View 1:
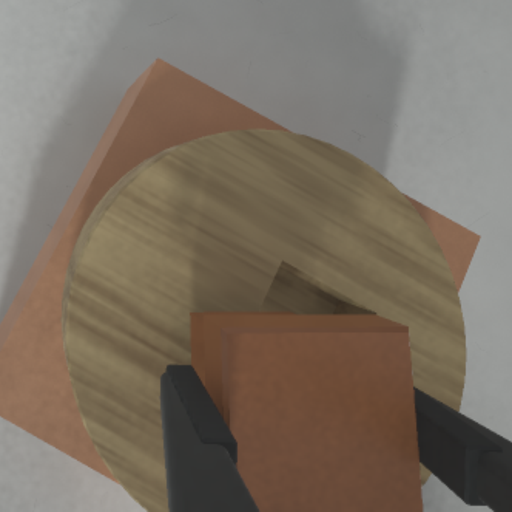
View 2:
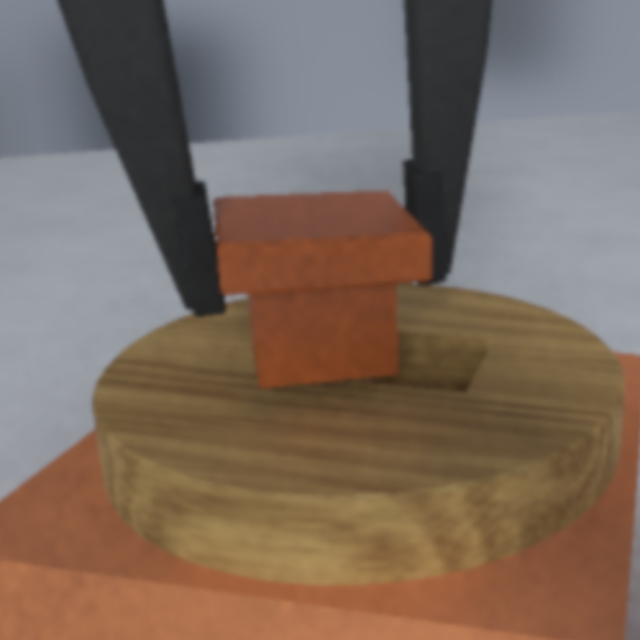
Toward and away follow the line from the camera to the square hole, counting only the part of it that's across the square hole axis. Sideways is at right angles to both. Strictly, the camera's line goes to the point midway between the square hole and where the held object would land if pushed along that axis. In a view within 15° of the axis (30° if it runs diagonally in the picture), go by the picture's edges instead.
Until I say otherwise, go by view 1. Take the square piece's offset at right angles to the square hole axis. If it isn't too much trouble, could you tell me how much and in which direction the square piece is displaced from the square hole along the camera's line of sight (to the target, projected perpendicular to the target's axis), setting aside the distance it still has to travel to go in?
18.9 mm toward the camera

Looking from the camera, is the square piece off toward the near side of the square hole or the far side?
Near side

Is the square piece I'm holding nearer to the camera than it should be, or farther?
It's nearer than it should be.

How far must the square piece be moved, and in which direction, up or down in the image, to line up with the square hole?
20.0 mm up

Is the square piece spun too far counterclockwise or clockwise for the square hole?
Counterclockwise

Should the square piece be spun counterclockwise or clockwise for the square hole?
Clockwise
